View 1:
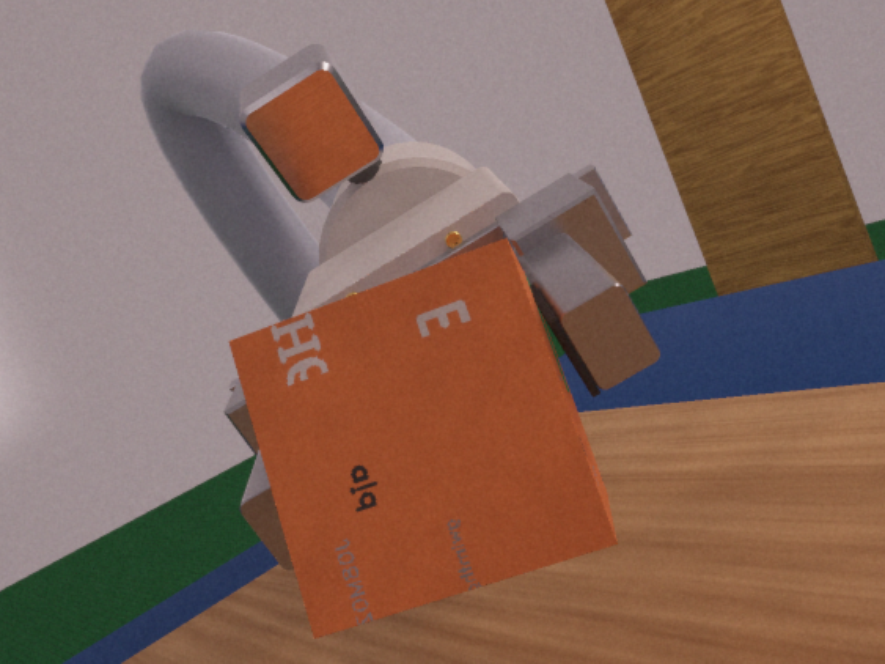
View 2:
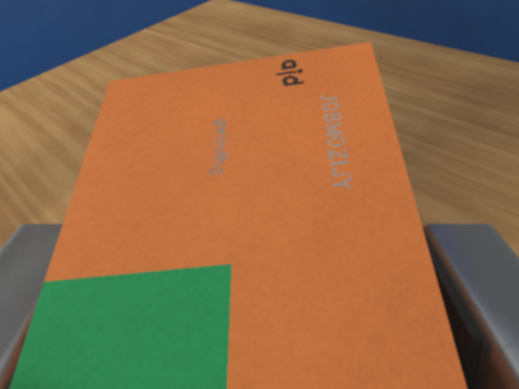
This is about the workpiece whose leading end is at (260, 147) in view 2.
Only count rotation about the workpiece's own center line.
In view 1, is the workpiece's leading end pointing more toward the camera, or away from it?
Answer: Toward

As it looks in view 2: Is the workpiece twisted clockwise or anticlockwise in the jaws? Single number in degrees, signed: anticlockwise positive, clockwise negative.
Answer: 11.0
